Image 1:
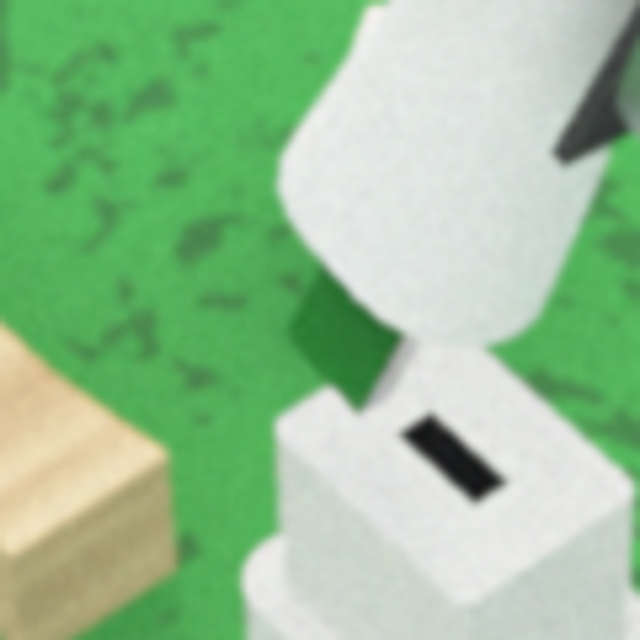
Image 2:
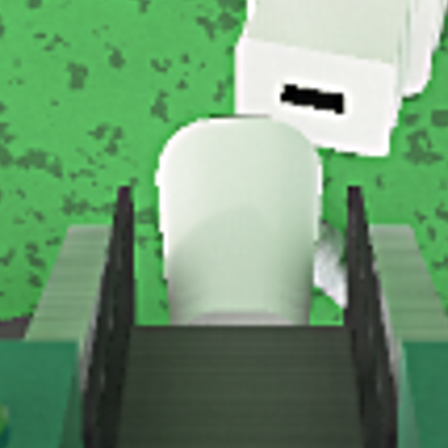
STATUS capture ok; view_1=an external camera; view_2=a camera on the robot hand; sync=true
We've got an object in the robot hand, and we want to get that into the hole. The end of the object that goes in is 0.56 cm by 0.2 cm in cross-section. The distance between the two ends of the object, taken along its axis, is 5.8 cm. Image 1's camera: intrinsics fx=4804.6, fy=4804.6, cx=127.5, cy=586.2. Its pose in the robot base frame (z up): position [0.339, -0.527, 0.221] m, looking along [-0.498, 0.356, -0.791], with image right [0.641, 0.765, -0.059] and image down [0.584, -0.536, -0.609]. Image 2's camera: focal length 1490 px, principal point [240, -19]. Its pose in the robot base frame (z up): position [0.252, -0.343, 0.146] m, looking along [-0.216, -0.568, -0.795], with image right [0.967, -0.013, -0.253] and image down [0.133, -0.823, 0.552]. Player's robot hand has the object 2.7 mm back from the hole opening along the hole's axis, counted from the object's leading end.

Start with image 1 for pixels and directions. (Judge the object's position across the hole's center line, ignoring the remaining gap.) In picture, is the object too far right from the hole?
No

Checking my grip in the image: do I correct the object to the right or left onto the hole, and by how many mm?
Right, 5.5 mm

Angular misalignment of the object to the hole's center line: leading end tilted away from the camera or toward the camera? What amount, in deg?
Away, 1°

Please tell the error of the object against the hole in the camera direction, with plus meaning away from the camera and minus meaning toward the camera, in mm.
+3.5 mm

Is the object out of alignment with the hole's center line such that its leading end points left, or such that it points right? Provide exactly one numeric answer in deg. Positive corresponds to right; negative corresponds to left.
-21

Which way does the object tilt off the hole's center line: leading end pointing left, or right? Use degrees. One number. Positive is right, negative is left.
-21
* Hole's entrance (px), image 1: [452, 458]
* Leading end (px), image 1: [335, 369]
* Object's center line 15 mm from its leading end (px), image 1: [446, 172]
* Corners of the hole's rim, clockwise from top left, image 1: [394, 433], [431, 409], [512, 482], [474, 507]
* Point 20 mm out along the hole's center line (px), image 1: [450, 175]
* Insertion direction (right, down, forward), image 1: [0.06, 0.61, 0.79]
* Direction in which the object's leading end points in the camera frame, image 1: [-0.31, 0.56, 0.77]
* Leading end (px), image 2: [240, 122]
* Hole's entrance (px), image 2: [313, 98]
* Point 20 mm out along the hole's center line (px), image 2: [260, 252]
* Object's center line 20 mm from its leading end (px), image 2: [240, 230]
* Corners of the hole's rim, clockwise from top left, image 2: [282, 82], [346, 94], [344, 114], [281, 102]
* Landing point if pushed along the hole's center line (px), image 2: [247, 104]
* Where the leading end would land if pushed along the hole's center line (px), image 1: [336, 405]
